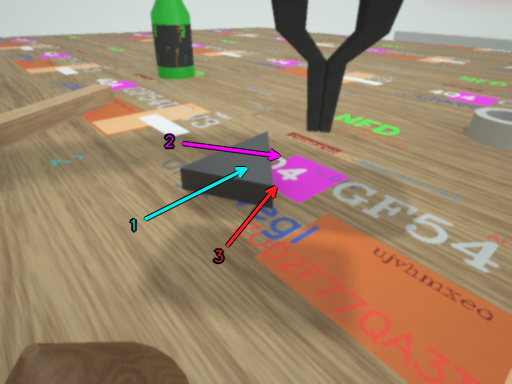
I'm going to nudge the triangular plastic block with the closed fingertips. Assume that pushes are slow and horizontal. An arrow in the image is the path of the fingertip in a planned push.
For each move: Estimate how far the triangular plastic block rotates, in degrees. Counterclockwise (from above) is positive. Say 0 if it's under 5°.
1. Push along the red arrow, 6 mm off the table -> 20
